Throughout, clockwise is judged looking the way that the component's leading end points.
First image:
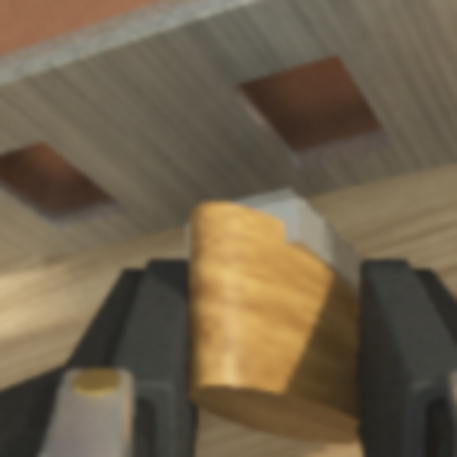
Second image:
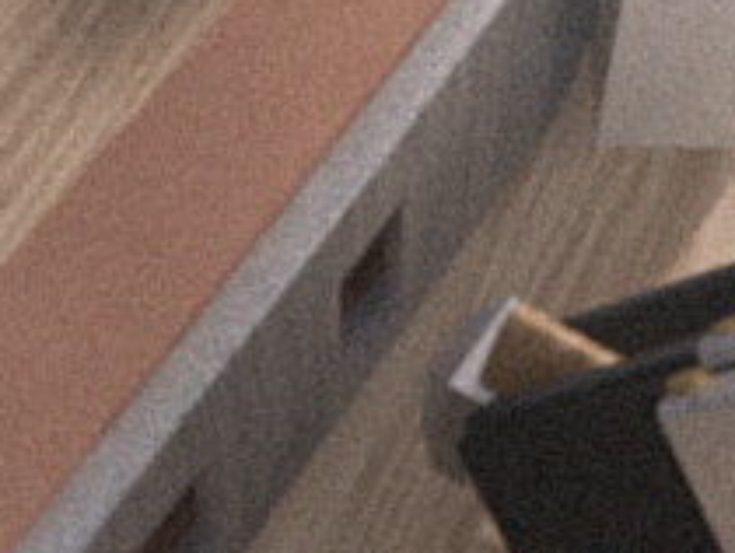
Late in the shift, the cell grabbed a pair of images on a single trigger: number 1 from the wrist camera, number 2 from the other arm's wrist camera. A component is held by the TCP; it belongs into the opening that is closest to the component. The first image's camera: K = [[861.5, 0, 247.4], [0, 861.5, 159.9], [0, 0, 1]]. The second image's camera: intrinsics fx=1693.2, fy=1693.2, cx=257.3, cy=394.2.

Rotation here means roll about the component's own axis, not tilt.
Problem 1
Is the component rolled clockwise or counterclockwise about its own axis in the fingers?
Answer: Counterclockwise
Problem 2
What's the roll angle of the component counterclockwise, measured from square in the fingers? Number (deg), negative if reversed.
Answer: 27.2
